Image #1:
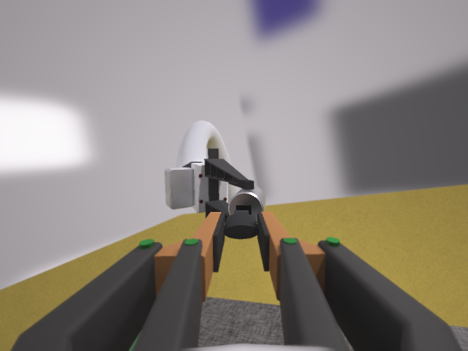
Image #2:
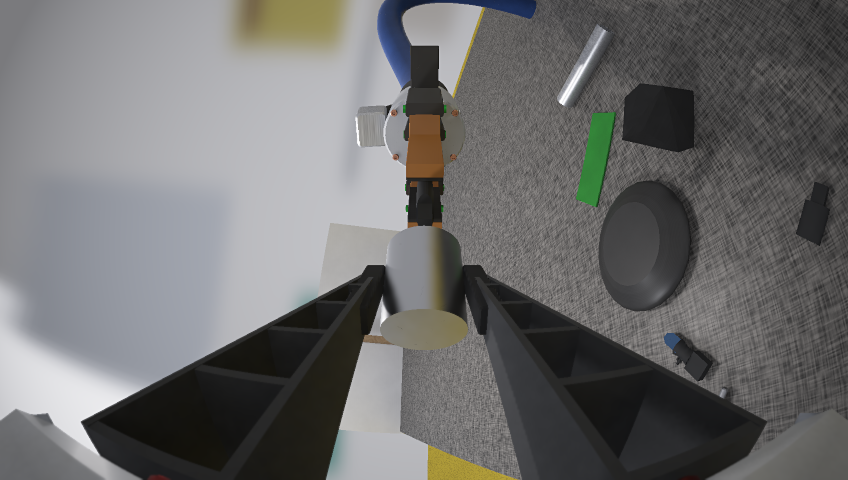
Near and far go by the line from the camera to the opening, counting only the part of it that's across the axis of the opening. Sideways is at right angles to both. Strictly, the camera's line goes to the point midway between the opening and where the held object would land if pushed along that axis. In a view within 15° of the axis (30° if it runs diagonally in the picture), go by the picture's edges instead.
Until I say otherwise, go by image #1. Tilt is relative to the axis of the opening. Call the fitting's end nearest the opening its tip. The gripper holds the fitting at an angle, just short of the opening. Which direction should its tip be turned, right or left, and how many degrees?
Right, 9 degrees

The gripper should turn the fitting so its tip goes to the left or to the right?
So the tip goes to the right.
